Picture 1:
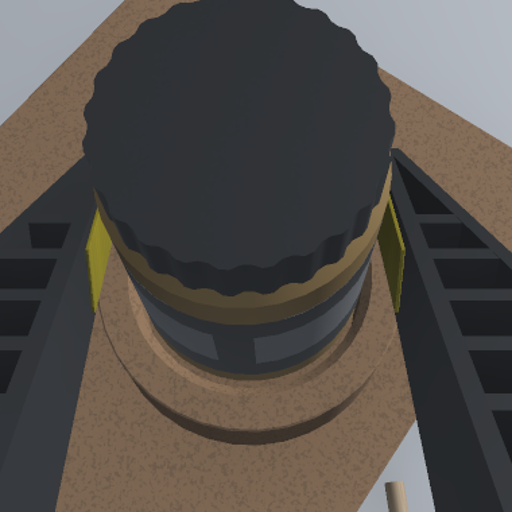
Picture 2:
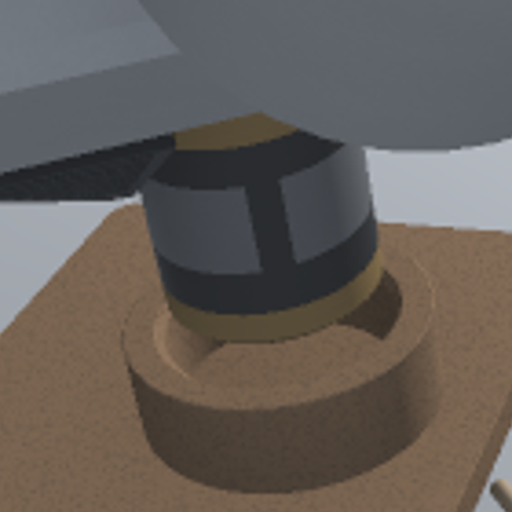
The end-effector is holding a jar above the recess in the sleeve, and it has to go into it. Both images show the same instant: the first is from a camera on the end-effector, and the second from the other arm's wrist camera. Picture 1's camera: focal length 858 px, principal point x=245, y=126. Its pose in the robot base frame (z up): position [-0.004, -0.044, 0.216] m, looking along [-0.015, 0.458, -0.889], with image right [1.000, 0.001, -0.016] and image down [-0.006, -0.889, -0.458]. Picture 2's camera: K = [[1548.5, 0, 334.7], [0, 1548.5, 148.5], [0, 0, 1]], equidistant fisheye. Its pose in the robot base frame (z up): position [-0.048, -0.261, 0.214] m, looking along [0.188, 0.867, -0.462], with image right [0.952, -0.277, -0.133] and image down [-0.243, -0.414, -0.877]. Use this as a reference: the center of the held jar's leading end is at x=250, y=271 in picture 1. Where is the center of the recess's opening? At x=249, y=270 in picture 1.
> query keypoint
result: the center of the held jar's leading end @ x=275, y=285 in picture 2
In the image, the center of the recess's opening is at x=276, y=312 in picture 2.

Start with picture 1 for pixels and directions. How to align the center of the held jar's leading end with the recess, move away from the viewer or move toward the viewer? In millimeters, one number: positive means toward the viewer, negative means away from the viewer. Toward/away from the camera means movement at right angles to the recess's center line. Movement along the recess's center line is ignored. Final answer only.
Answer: -3.0
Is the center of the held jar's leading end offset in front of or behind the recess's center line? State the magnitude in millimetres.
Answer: 3.0 mm in front
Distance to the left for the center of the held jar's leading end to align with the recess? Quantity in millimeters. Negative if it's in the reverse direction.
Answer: +0.2
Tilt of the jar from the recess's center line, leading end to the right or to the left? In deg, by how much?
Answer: 0.9 degrees right
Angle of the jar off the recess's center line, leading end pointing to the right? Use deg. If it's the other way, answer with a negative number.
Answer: +0.9
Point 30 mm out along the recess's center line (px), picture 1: x=248, y=221
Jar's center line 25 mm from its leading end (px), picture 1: x=247, y=229
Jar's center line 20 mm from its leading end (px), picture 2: x=259, y=204
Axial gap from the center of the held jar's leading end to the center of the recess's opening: 8.6 mm
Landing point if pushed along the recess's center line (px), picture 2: x=281, y=319
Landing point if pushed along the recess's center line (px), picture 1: x=251, y=283
